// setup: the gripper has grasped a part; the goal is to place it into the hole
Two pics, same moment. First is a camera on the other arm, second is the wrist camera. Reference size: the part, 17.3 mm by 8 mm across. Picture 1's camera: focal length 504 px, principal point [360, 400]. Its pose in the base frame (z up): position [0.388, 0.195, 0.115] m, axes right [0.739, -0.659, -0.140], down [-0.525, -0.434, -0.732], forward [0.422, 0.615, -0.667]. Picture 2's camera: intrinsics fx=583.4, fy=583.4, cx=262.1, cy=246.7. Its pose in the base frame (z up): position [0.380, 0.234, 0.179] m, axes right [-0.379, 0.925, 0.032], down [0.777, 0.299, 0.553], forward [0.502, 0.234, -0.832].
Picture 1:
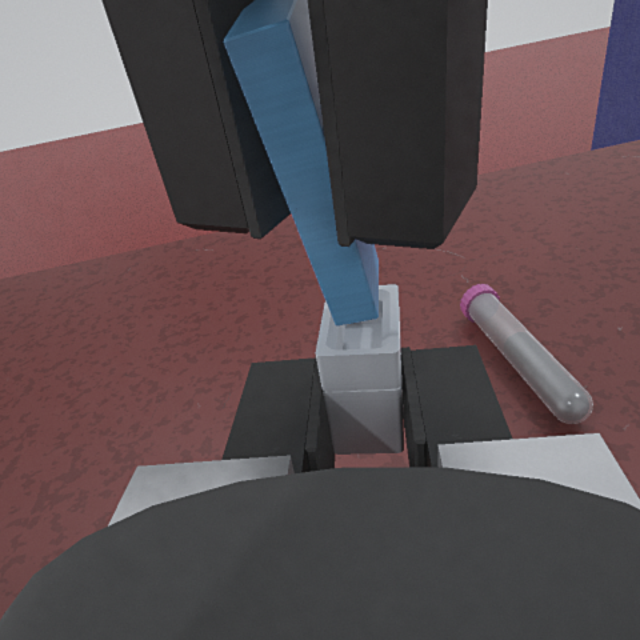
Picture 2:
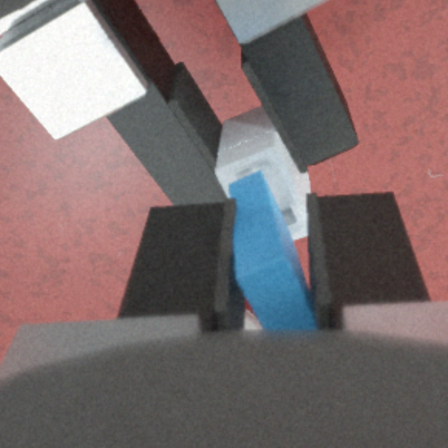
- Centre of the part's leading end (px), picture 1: [358, 292]
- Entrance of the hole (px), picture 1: [359, 317]
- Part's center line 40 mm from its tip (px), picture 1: [278, 47]
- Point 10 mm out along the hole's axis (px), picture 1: [355, 271]
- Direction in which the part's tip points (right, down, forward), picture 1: [0.25, 0.63, 0.74]
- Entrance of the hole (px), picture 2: [266, 202]
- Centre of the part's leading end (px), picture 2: [260, 210]
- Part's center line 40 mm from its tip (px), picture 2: [280, 300]
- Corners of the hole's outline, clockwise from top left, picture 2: [233, 177], [268, 163], [298, 226], [264, 237]
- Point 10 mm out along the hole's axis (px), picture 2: [266, 226]
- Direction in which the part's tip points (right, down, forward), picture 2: [-0.08, -0.41, 0.91]
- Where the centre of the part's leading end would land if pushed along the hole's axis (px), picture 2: [260, 194]
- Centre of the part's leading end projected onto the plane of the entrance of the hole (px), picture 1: [361, 324]

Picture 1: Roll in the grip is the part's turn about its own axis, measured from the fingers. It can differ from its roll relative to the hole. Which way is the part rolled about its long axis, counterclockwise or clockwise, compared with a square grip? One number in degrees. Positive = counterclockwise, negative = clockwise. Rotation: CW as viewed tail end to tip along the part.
19.4

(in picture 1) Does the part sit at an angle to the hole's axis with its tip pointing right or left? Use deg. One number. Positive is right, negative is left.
10.0

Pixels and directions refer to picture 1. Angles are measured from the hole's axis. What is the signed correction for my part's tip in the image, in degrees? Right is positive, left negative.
-10.0°

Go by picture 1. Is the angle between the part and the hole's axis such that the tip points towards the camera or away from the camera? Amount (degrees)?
Away, 7.3°

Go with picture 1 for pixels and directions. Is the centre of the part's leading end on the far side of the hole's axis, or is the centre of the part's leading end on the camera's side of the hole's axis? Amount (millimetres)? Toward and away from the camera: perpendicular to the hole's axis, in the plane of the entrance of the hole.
Camera's side, 2 mm

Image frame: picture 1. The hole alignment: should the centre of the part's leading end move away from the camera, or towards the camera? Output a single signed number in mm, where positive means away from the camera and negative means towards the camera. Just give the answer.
2

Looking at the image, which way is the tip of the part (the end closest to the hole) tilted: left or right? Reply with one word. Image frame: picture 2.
left

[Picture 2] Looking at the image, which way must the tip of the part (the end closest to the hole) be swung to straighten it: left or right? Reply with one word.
right
